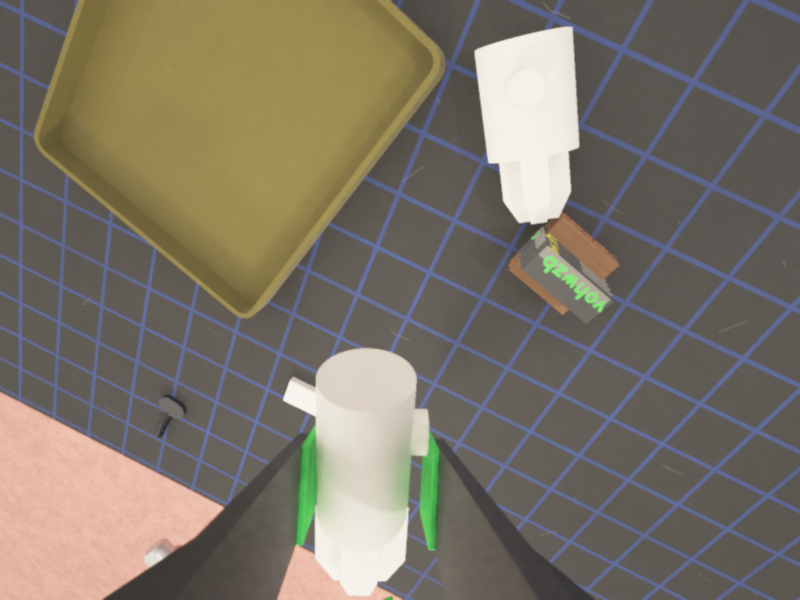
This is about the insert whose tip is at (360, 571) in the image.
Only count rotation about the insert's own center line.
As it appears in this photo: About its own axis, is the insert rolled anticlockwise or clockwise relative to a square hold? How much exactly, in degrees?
0.0°
